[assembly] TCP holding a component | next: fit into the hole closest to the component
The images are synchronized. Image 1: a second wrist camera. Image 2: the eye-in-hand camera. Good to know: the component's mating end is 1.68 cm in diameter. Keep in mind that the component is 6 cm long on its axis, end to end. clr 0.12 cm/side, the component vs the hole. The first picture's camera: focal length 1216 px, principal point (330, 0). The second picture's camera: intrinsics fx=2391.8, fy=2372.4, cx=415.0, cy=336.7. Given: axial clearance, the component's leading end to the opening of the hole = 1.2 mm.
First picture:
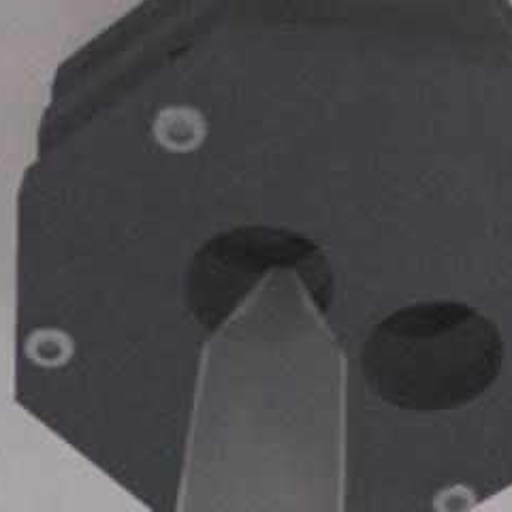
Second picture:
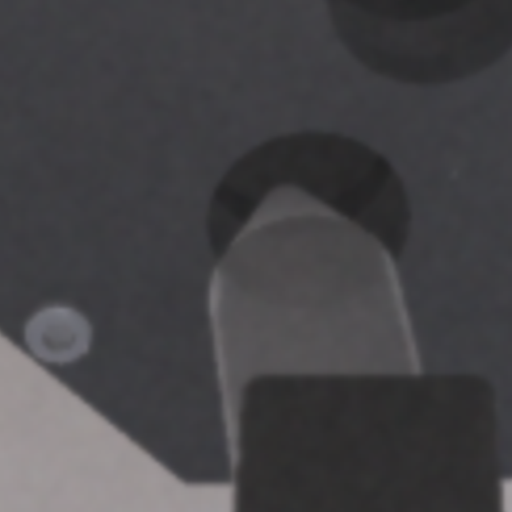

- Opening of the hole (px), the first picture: (259, 286)
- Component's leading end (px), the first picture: (281, 279)
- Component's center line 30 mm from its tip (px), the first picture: (264, 472)
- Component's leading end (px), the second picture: (286, 203)
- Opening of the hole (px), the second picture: (309, 222)
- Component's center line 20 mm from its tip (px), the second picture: (310, 326)
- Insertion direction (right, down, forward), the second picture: [-0.11, -0.52, 0.85]
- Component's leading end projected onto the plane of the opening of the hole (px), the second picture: (285, 197)
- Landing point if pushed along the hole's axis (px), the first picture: (281, 273)
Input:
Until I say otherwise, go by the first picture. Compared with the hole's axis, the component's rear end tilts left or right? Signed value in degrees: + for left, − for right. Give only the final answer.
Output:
4.2
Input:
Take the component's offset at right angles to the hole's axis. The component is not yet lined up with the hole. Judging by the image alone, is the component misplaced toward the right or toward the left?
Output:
Toward the right
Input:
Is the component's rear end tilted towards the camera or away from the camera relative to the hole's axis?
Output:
Away
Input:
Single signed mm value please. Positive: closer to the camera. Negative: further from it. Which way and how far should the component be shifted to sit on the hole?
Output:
-2
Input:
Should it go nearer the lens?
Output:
No
